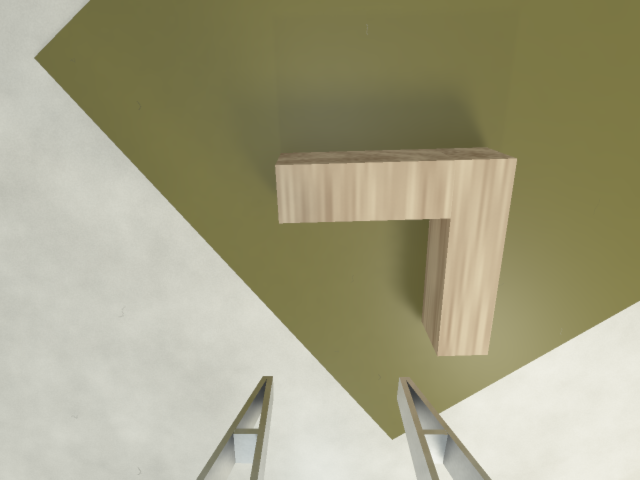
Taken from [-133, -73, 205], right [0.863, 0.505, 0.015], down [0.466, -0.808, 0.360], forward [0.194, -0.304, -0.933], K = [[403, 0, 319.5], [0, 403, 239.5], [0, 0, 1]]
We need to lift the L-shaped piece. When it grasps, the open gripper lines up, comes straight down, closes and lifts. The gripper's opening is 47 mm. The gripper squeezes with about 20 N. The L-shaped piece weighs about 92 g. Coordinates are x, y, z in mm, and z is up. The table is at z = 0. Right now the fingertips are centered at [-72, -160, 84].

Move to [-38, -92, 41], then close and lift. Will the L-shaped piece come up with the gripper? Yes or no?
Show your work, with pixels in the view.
Open fingertips: [424, 240] and [530, 242]
Their height above the table: 41 mm
Way in: clear.
Between the pads: nothing. They close 9 mm short of it.
Answer: No
